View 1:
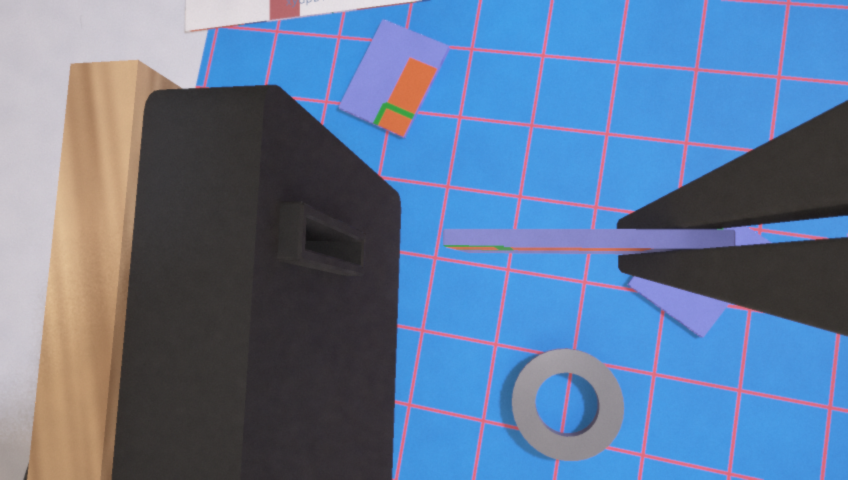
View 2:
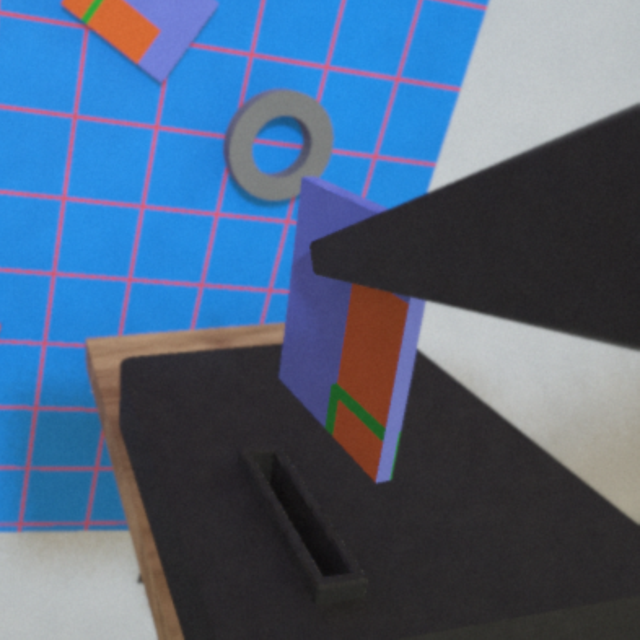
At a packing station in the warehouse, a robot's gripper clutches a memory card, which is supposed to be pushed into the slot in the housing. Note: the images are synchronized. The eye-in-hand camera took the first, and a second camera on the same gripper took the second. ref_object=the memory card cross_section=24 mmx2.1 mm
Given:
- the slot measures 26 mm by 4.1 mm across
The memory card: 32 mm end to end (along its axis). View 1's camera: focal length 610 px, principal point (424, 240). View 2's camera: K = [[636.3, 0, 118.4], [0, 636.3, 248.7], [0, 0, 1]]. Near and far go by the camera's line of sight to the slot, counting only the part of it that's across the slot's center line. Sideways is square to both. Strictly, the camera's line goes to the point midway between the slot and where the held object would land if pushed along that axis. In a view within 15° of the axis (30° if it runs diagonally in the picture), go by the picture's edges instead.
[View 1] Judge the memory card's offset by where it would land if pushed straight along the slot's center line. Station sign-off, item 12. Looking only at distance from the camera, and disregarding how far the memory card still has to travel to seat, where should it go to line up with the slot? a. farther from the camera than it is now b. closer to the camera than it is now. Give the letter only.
a
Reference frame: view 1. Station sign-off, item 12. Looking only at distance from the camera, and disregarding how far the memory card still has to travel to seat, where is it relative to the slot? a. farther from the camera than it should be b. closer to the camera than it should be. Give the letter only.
b
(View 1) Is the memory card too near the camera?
Yes
